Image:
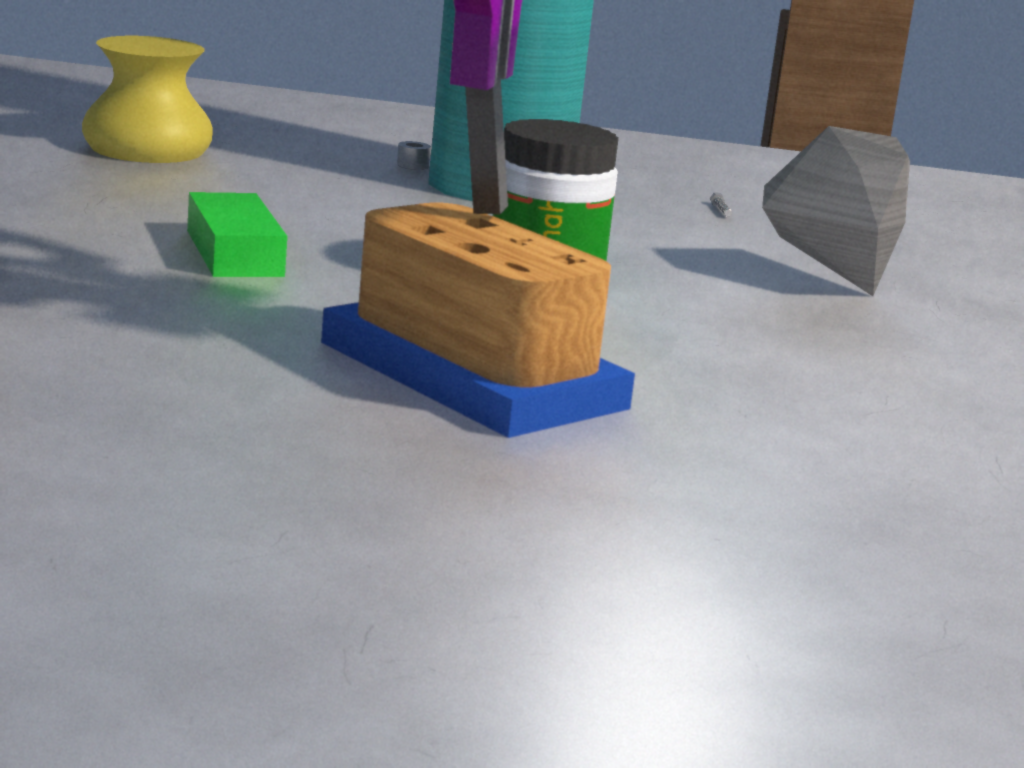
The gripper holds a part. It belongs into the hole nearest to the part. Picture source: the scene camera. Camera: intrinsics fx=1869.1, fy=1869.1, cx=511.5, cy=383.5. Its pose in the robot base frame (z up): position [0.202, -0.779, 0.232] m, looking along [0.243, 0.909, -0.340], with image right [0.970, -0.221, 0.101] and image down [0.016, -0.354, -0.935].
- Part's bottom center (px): [490, 210]

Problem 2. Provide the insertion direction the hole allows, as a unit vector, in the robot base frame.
[0.00, 0.00, -1.00]

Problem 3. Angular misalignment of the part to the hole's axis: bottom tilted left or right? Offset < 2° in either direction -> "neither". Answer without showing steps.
Right

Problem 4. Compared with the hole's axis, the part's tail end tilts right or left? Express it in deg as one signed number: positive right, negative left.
-8.8
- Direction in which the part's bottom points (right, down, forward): [0.05, 0.93, 0.37]
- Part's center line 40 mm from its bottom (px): [484, 102]

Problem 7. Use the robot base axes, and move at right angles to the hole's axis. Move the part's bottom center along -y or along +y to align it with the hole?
-y
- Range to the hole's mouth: 67.9 cm
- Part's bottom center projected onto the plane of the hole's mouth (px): [489, 219]
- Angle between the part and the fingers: 9.3°
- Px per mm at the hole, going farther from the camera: 0.7

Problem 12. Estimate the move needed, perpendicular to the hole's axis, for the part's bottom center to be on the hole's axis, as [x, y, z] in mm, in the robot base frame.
[-5.5, -5.8, 0.0]

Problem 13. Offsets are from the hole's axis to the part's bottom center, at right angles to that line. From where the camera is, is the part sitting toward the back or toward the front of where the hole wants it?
back

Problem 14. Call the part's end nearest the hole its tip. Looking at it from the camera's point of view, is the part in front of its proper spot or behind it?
behind
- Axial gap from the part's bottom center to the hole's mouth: 3.5 mm

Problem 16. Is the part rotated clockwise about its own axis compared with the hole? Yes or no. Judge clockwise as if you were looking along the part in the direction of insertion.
No
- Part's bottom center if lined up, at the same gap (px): [479, 213]

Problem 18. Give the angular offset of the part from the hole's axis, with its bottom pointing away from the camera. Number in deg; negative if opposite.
2.1
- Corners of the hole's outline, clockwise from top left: [457, 220], [479, 217], [499, 225], [476, 228]
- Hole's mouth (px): [478, 223]
